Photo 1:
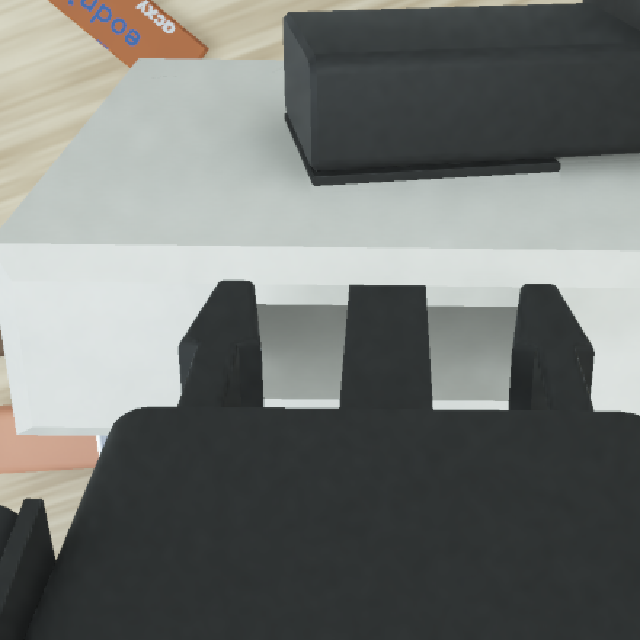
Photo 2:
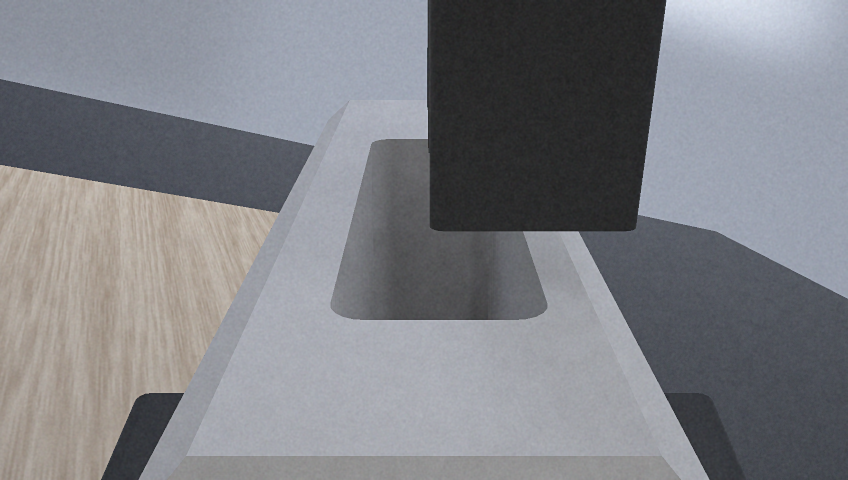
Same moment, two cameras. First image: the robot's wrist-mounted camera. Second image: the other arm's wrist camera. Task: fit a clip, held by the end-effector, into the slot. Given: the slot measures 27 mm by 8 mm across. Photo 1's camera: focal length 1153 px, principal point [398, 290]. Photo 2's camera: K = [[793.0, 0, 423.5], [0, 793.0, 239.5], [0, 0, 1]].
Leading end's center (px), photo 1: [387, 329]
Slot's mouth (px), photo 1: [387, 353]
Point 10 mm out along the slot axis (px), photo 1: [386, 425]
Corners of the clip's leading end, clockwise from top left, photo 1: [216, 280], [558, 283], [550, 377], [221, 374]
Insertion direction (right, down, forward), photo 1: [0.00, -0.43, 0.90]
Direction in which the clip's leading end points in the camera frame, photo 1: [0.00, -0.43, 0.90]
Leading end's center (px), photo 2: [503, 148]
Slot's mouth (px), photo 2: [434, 201]
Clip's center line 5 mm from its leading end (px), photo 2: [507, 46]
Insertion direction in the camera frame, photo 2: [0.00, 0.93, 0.36]
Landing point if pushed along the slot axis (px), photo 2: [501, 200]
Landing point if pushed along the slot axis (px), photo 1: [387, 312]

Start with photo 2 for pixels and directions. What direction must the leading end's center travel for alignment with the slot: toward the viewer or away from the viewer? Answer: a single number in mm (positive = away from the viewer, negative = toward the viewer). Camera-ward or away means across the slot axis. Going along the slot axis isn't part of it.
-0.2

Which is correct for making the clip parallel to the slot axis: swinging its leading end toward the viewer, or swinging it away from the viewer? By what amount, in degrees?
0 deg

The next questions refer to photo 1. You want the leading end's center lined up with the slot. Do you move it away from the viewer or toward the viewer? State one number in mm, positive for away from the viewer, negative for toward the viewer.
+3.4

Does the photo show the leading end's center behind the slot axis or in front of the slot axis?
In front
